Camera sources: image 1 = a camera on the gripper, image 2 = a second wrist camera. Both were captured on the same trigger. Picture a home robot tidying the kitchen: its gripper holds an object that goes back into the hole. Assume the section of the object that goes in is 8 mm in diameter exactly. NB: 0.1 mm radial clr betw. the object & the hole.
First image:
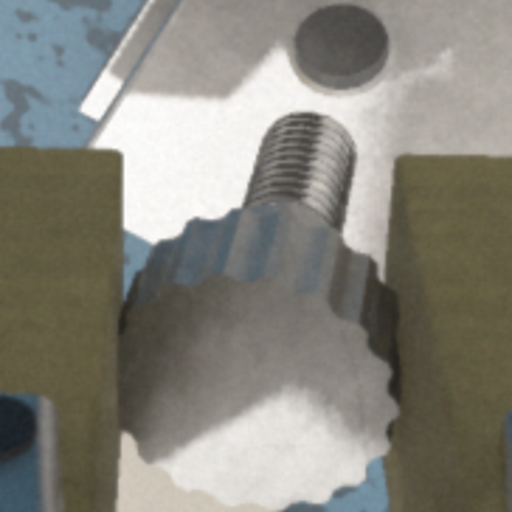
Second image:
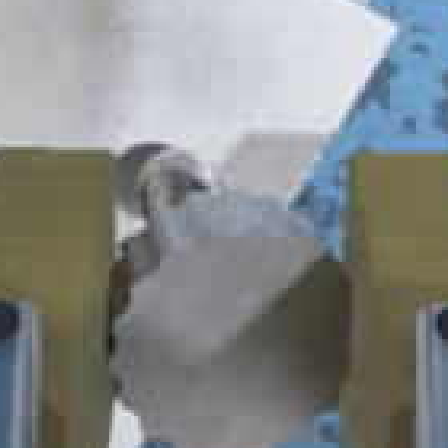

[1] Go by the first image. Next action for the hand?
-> Swing the object's rear end 7.4 degrees right, pivoting on its leading end. Move the object 2.9 mm right and 4.0 mm closer to the camera. Then slide it straight in.
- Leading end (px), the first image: [308, 150]
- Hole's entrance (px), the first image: [341, 50]
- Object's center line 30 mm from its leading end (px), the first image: [249, 389]
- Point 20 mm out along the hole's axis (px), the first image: [346, 171]
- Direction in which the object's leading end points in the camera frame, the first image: [0.19, -0.46, 0.87]
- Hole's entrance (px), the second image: [149, 183]
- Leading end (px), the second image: [177, 185]
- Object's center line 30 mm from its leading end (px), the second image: [236, 341]
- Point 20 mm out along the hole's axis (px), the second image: [150, 276]
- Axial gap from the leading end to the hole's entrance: 10.0 mm
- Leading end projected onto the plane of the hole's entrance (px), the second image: [175, 144]
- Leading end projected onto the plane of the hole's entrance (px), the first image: [308, 91]
